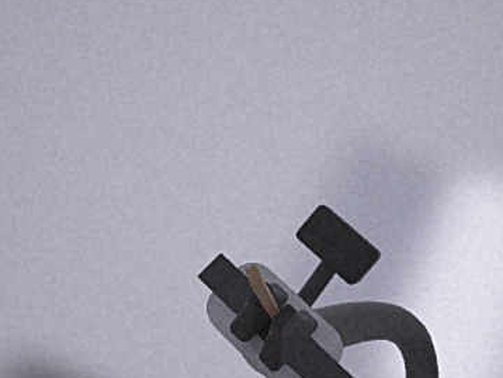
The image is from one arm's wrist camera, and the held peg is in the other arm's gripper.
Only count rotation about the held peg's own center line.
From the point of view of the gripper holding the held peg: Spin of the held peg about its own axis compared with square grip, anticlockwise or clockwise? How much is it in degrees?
25° anticlockwise
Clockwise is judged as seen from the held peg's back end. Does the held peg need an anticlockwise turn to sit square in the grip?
No
